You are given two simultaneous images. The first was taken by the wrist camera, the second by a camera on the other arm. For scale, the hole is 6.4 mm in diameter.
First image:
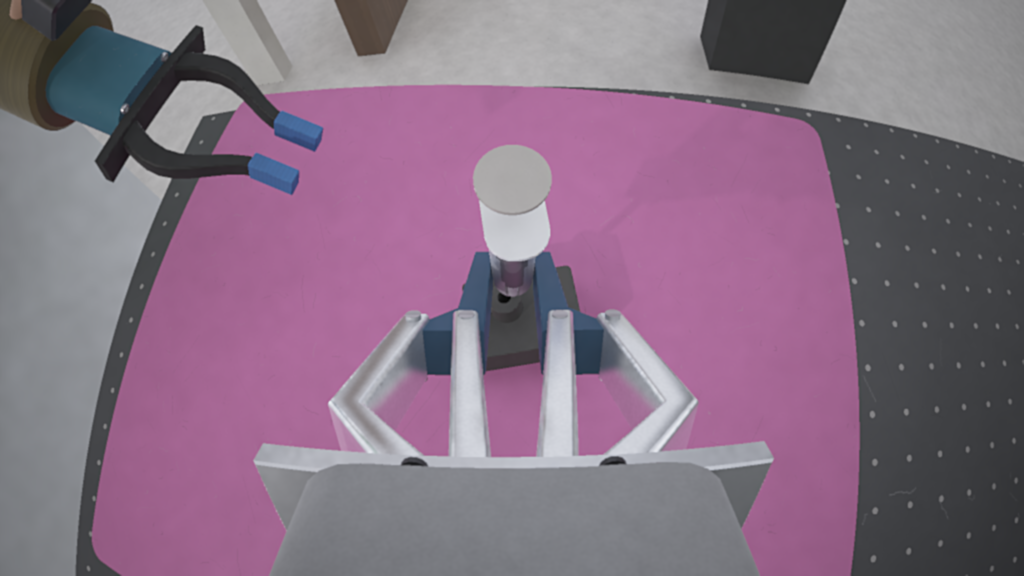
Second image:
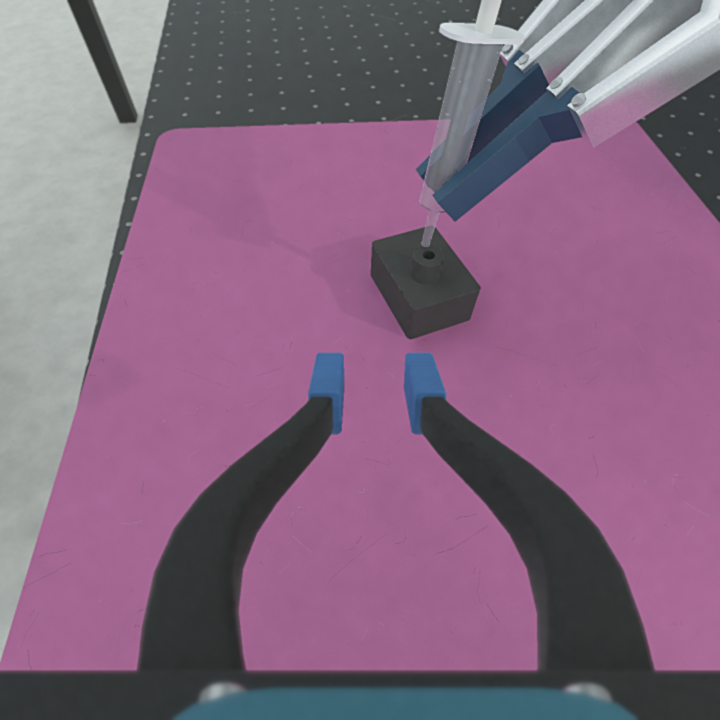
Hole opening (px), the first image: (504, 297)
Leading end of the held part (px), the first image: (512, 292)
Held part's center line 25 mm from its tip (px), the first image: (512, 275)
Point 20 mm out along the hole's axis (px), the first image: (498, 278)
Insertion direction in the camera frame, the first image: [0.09, 0.40, 0.91]
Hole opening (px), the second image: (428, 255)
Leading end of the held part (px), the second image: (425, 244)
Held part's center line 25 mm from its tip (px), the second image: (437, 199)
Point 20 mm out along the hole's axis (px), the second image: (434, 222)
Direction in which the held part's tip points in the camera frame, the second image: [-0.12, 0.65, 0.75]
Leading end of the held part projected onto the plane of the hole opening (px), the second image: (424, 249)
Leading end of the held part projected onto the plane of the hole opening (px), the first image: (513, 295)
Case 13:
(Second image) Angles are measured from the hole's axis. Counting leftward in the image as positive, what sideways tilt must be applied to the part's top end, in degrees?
5°
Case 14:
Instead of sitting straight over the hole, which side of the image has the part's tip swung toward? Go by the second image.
Left
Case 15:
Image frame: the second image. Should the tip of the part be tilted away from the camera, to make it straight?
Yes
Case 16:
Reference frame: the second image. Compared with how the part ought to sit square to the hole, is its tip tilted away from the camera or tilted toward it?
Toward it
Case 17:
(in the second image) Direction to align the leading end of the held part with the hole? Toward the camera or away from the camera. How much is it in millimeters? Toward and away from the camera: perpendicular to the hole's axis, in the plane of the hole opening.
3.5 mm toward
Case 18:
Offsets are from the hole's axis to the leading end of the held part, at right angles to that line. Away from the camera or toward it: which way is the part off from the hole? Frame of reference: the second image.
away
